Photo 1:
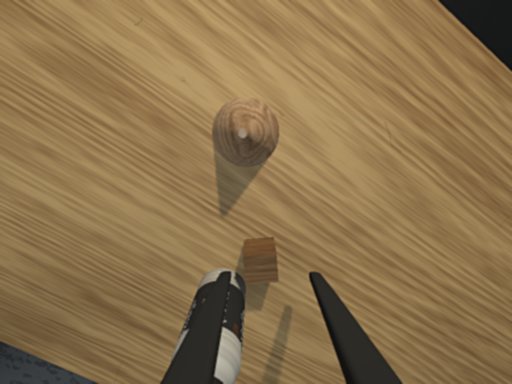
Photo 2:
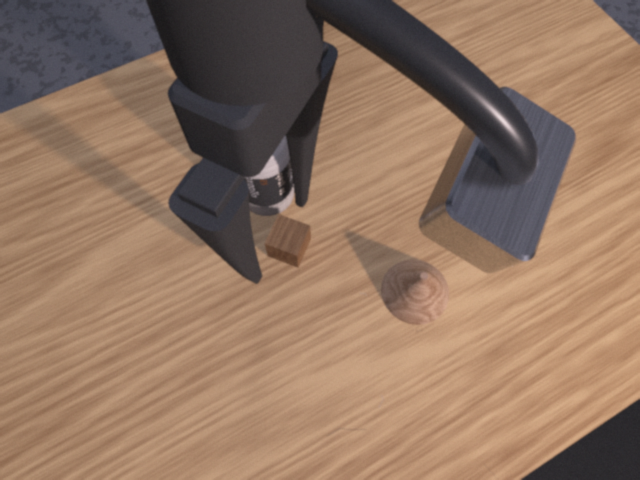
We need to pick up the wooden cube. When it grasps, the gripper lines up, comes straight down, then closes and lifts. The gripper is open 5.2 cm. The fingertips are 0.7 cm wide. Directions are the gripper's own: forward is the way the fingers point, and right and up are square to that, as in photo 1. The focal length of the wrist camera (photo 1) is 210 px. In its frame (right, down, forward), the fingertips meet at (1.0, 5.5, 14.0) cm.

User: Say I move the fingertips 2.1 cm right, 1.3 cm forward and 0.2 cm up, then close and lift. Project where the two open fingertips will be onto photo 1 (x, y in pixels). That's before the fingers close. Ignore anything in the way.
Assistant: (262, 260) and (333, 261)

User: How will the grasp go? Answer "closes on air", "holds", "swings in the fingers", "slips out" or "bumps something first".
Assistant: bumps something first

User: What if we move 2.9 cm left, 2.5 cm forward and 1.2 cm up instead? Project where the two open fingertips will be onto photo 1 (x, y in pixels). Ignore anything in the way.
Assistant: (197, 239) and (264, 240)

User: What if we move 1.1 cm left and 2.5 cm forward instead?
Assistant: (220, 253) and (286, 254)

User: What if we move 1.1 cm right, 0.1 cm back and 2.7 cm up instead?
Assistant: (248, 239) and (330, 240)

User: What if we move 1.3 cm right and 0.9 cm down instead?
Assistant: (251, 286) and (327, 286)

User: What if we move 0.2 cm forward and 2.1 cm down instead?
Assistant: (232, 297) and (306, 298)

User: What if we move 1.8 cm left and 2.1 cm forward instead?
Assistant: (211, 256) and (279, 257)

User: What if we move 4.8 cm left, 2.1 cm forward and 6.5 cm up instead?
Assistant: (162, 172) and (238, 173)
